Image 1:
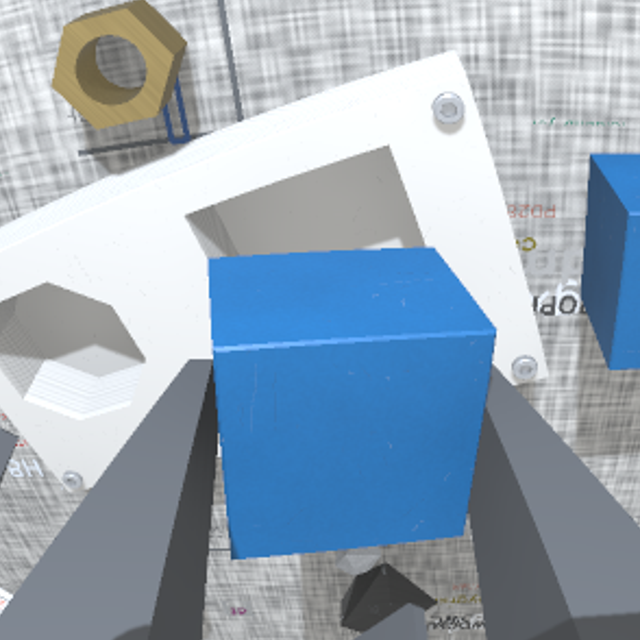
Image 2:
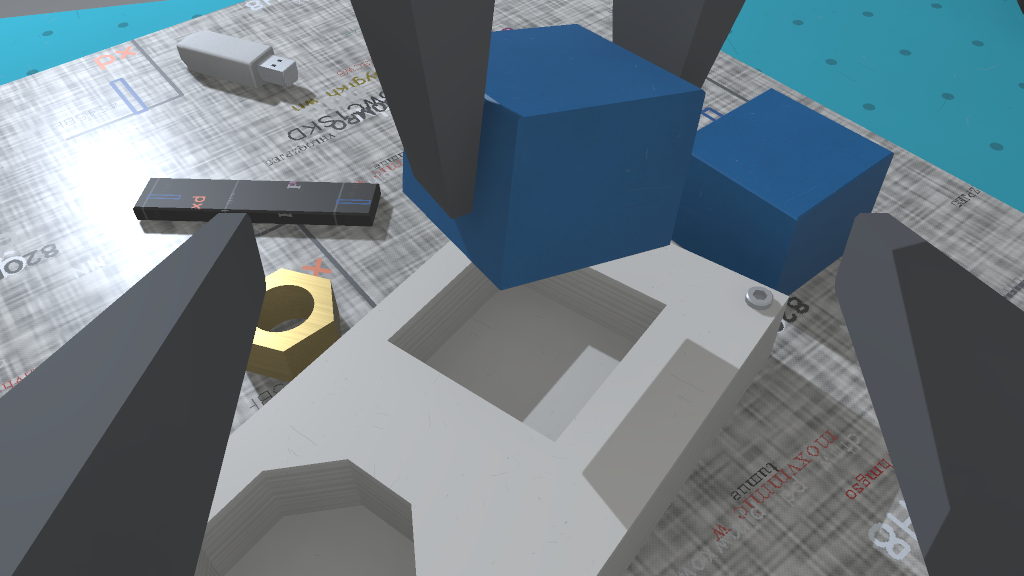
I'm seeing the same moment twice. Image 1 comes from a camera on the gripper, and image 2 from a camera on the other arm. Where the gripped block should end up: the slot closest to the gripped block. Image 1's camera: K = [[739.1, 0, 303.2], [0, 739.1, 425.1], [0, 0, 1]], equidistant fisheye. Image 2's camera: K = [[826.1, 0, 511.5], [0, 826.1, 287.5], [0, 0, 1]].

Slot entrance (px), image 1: (323, 270)
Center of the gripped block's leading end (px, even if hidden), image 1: (322, 349)
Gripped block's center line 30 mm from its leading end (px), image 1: (351, 442)
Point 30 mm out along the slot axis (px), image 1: (313, 347)
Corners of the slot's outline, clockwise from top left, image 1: (183, 215), (388, 144), (452, 325), (269, 374)
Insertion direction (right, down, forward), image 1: [0.08, -0.67, 0.74]
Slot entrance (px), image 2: (529, 322)
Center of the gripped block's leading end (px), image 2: (532, 219)
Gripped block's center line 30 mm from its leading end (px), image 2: (549, 82)
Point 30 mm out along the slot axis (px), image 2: (527, 229)
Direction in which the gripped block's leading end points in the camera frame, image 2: [-0.10, 0.82, 0.56]
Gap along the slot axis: 31.5 mm
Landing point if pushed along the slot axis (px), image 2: (533, 317)
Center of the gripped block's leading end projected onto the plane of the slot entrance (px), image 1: (330, 267)
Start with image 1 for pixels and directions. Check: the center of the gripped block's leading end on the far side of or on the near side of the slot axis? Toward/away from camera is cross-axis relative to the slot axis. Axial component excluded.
Near side
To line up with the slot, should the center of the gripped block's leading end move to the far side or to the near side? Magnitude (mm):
Far side, 0.8 mm
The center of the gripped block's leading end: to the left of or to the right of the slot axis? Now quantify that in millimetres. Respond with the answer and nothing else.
Right, 1.6 mm
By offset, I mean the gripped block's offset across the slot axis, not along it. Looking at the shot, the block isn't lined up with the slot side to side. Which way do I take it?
Left
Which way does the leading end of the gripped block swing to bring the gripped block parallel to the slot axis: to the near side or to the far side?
Near side
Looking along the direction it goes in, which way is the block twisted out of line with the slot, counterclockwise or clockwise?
It's twisted 22° clockwise out of line.
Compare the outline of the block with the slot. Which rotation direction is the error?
Clockwise
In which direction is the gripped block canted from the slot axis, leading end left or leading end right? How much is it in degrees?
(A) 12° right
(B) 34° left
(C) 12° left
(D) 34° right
C
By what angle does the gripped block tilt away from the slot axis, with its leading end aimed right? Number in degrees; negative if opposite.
-12
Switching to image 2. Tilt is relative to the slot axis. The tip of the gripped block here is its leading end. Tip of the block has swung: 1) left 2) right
1
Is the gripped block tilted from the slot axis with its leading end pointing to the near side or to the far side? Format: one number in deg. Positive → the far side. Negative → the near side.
-13
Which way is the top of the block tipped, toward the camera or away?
away
